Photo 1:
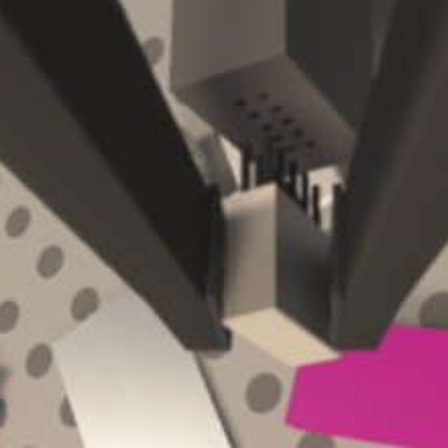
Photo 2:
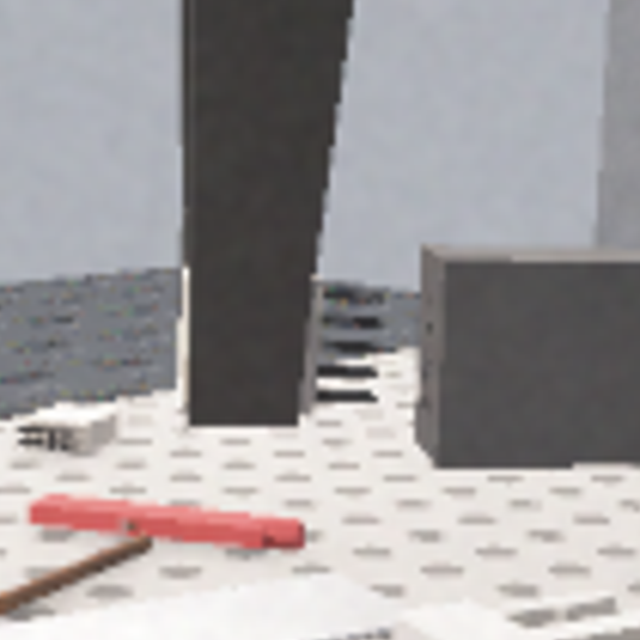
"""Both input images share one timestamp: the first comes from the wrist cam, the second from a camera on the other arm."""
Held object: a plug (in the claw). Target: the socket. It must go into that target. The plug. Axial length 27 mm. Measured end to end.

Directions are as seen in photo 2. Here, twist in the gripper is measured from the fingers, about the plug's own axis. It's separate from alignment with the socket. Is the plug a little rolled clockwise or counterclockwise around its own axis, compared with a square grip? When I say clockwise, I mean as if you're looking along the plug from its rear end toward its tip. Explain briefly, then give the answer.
Across its tip, its midline runs from [373, 400] to [381, 293]
Square in the fingers, that would run from [369, 390] to [386, 302]
So it's rolled about 27° counterclockwise
Answer: Counterclockwise

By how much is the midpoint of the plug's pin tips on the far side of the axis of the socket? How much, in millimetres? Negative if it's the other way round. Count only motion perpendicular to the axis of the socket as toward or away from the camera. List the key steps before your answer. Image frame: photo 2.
Photo 2: tip at [377, 347], socket at [428, 354]
Photo 1: tip at [282, 166], socket at [278, 125]
Let g be the gap along the axis, d the offset away from photo 2's camera, and s the offset downward in photo 2
s ≈ -0.9 mm
In photo 2 it looks 7.1 mm out along the axis: 0.98 g + 0.18 d = 7.1
In photo 1 it looks 0.6 mm across the axis (right is positive): -0.77 d + 0.64 s = 0.6
Solving: g = 7.5 mm, d = -1.5 mm
Answer: -1.5

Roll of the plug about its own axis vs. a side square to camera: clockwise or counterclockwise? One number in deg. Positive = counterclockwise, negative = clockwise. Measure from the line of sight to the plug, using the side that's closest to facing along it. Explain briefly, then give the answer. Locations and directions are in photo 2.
Across its tip, its midline runs from [373, 400] to [381, 293]
Square to the camera, that would run from [374, 401] to [379, 292]
So it's rolled about 9° clockwise
Answer: -9

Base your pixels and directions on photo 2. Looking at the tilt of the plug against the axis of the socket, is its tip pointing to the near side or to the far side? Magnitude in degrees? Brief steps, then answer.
If it were straight, the plug would be seen about 82° from end-on
It's seen about 78° from end-on
Its rear end leans 82 - 78 = 4° to the near side, so its tip points to the far side
Answer: Far side, 4 degrees
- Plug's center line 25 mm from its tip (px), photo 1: [283, 329]
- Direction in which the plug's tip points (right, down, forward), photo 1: [-0.02, -0.95, 0.30]
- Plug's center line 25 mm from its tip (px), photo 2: [195, 338]
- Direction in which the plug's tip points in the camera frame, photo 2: [0.97, 0.03, 0.24]
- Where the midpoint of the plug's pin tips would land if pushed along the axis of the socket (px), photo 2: [430, 347]
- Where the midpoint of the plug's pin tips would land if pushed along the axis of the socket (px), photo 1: [282, 118]

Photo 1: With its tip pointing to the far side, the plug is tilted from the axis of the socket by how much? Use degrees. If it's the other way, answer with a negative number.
+4

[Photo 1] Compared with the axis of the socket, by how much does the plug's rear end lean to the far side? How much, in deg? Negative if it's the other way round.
-4
